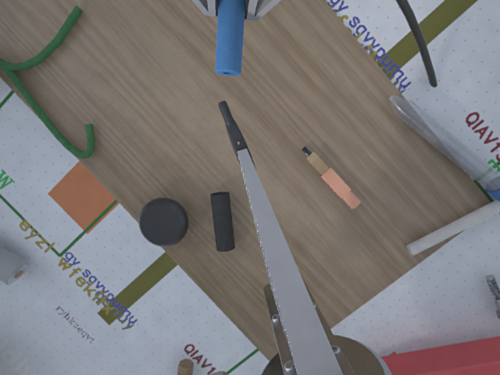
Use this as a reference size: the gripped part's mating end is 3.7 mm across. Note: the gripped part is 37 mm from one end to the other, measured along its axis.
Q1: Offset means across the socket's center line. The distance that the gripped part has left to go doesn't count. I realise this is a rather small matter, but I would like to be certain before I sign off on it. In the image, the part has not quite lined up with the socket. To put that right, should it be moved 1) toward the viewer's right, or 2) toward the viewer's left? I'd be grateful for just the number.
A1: 1
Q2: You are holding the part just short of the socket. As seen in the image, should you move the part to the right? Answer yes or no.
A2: Yes
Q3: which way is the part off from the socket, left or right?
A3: left
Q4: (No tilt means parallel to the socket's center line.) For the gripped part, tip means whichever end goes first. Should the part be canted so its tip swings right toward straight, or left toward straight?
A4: Right
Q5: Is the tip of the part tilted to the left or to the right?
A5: The tip is tilted to the left.
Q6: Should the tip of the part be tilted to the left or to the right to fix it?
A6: The tip should be tilted to the right.
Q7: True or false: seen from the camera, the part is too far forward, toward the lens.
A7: False
